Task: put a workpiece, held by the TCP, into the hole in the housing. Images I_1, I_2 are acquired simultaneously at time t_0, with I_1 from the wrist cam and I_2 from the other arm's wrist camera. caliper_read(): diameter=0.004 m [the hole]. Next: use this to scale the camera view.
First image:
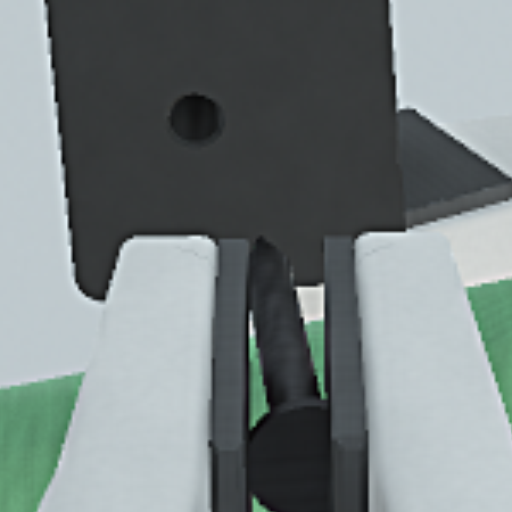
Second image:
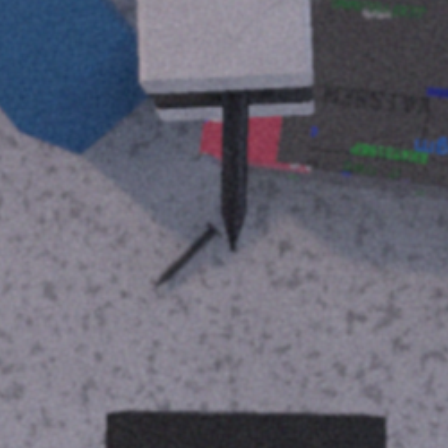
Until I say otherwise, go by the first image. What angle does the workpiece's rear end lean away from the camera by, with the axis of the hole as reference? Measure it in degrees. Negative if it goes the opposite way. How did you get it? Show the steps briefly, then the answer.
If it were straight, the workpiece would be seen about 26° from end-on
It's seen about 26° from end-on
Its rear end leans 26 - 26 = 0°
Answer: 0

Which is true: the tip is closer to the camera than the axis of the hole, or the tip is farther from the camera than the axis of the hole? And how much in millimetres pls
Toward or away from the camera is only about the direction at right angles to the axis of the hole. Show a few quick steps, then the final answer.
The first image: tip at x=260, y=239, hole at x=194, y=120
The second image: tip at x=232, y=252, hole at x=240, y=412
Let g be the gap along the axis, d the offset away from the first image's camera, and s the offset to the right in the first image
s ≈ 5.3 mm
In the first image it looks 7.9 mm out along the axis: 0.39 g + 0.92 d - 0.03 s = 7.9
In the second image it looks 19.3 mm out along the axis: 1.0 g - 0.01 s = 19.3
Solving: g = 19.4 mm, d = 0.6 mm
Answer: farther, 0.6 mm

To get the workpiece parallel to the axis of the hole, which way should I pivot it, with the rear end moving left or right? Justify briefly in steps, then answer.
Tip at x=260, y=239
20 mm back along its center line: x=289, y=379
If it were straight, that would be at x=258, y=384
The difference has a component of 31.0 px right
At about 16.11 px/mm, that's 31.0 / 16.11 = 1.9 mm
Its rear end leans asin(1.9 / 20) = 5° that way, so its tip points left
Answer: left
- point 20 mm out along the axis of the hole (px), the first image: x=185, y=233
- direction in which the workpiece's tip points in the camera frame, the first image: [-0.11, -0.20, 0.97]
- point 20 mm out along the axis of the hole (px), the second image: x=242, y=252
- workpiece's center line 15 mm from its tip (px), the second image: x=235, y=129
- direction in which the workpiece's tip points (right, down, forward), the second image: [-0.02, 1.00, -0.04]
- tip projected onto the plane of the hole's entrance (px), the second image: x=230, y=412
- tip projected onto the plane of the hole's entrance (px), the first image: x=262, y=129
